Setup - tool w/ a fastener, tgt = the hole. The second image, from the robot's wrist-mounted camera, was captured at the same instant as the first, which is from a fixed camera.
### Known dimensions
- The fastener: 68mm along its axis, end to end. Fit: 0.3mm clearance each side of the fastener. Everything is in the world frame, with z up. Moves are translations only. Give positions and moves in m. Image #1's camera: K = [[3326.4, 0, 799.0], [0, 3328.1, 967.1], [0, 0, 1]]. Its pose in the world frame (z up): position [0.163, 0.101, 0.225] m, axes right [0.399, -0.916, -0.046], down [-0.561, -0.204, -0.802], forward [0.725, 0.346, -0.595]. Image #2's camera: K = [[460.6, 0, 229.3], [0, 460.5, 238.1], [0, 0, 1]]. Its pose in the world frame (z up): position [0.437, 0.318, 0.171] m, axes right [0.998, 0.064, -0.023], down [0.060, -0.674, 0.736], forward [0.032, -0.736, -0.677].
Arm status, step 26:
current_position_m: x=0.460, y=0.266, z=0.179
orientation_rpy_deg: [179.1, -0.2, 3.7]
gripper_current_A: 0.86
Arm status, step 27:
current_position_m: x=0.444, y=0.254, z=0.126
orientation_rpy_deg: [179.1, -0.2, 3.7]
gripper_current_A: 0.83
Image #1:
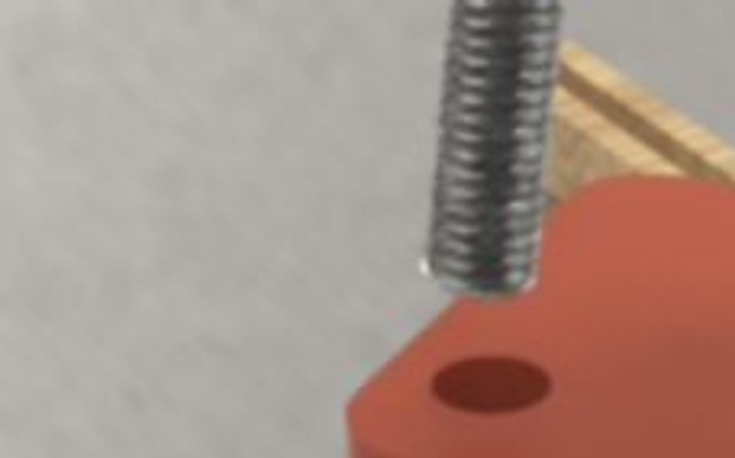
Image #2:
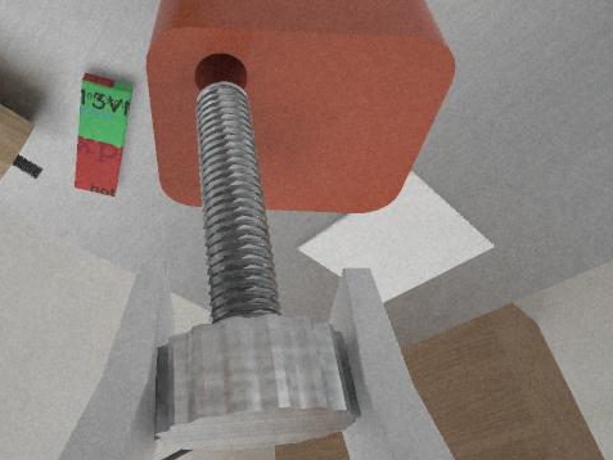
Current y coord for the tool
0.254

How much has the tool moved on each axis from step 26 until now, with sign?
x=-0.016, y=-0.012, z=-0.053
